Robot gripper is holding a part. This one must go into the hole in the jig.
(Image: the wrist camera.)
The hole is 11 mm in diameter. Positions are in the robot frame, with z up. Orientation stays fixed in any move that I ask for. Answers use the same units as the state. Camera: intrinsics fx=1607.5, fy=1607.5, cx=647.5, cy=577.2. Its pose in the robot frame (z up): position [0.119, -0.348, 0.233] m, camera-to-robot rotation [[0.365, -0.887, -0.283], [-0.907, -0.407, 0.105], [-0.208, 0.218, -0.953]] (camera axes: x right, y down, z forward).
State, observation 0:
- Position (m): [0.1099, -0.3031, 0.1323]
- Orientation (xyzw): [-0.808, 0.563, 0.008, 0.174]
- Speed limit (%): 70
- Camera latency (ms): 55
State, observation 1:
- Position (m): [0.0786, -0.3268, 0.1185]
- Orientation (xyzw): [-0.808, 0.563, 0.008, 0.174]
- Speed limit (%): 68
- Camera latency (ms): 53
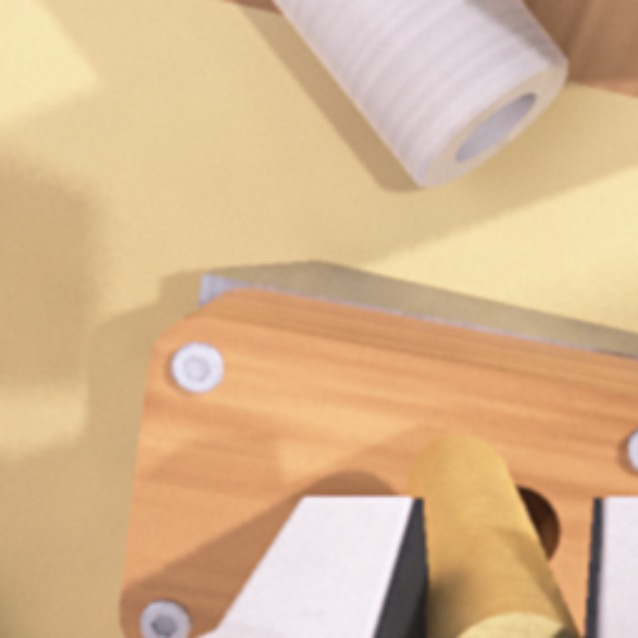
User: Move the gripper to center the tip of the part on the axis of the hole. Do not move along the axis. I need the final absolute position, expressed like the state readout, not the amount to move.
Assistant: [0.0724, -0.3350, 0.1164]
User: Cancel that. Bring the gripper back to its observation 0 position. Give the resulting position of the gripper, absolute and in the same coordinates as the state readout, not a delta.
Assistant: [0.1099, -0.3031, 0.1323]
